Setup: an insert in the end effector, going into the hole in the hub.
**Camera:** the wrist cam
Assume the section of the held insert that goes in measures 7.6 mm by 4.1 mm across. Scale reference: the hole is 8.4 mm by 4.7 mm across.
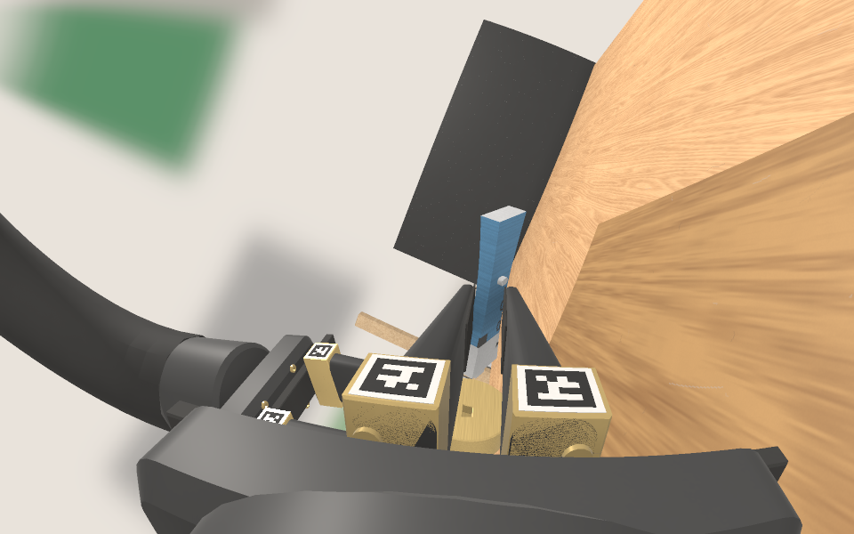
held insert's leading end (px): (475, 373)
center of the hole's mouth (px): (467, 411)
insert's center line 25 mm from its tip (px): (485, 326)
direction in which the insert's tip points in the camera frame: [-0.08, 0.89, 0.44]
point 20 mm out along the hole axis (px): (473, 380)
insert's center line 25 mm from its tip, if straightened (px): (484, 325)
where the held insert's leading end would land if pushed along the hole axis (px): (467, 418)
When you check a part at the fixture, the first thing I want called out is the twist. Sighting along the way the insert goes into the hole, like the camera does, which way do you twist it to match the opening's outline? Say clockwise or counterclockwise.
counterclockwise
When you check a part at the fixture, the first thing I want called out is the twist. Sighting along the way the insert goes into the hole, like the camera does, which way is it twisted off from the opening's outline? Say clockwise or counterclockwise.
clockwise
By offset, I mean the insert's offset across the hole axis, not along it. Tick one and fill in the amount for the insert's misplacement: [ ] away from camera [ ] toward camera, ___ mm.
Toward camera, 4.8 mm
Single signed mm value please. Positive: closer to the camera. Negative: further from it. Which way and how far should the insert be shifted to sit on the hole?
-4.8
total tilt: 1°
